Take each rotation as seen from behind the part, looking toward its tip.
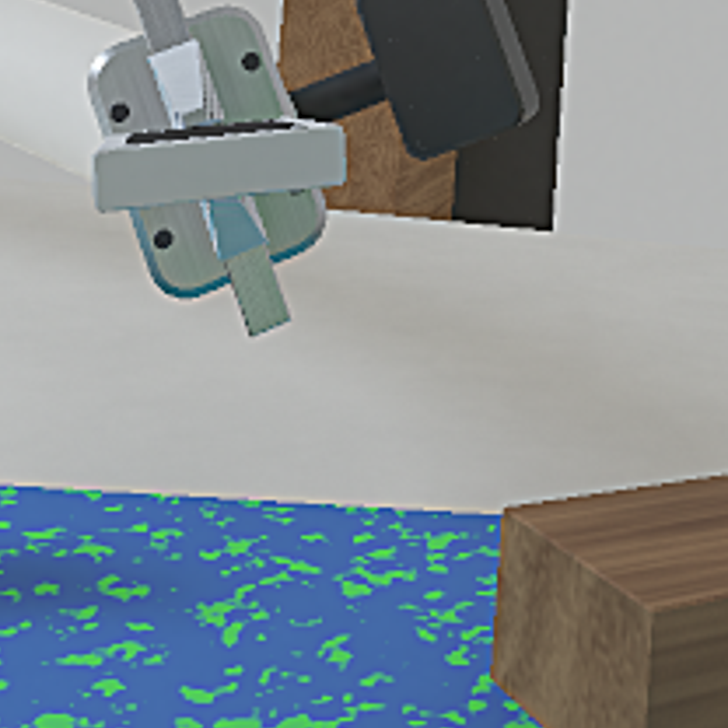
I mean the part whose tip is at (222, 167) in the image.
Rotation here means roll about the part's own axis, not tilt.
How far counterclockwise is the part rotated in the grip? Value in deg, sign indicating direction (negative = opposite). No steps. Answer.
16.0
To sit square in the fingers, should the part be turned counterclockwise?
no
